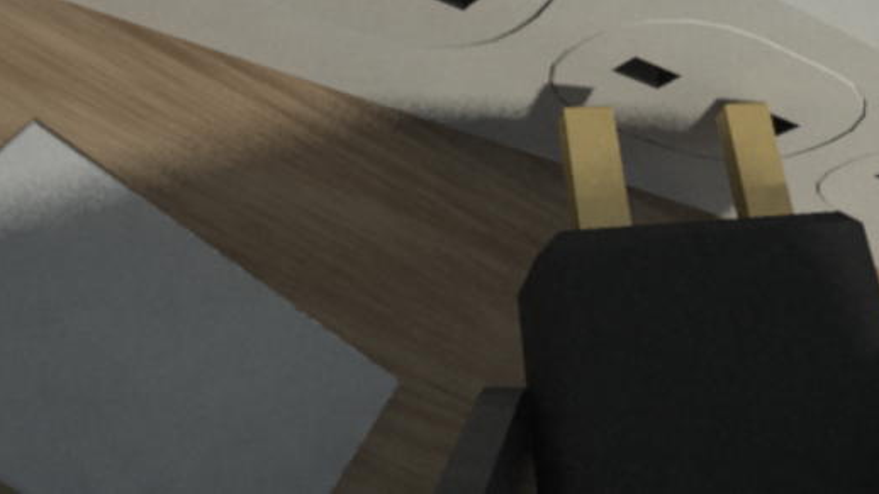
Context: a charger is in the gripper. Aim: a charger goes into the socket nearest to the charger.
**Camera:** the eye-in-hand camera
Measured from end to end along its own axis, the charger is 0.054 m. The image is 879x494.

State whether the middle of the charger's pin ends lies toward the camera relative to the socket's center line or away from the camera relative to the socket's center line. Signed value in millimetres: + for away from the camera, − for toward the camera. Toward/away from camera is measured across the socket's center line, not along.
-2.7
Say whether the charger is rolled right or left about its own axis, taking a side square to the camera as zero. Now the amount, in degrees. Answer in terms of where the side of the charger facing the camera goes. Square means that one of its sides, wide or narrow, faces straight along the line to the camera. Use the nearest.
Right, 21.2°
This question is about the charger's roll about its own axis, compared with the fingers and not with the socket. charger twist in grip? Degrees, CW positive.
+19.2°
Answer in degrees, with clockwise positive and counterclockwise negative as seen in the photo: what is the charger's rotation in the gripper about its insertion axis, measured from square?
+19.2°
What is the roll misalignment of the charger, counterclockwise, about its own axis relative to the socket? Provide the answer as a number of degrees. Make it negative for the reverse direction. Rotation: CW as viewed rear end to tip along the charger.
+21.2
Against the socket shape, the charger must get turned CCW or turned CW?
CW
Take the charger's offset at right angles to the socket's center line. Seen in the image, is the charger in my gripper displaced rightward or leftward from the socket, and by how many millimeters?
Leftward, 6.1 mm
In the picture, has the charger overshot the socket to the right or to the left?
It has overshot to the left.
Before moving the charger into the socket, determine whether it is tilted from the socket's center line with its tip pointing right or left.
Left
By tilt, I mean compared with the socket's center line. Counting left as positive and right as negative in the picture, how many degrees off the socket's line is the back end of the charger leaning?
-13.5°
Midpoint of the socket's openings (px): [710, 99]
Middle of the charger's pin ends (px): [665, 109]
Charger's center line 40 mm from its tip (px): [723, 417]
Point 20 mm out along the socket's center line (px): [703, 239]
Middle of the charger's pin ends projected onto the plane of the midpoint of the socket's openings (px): [666, 88]
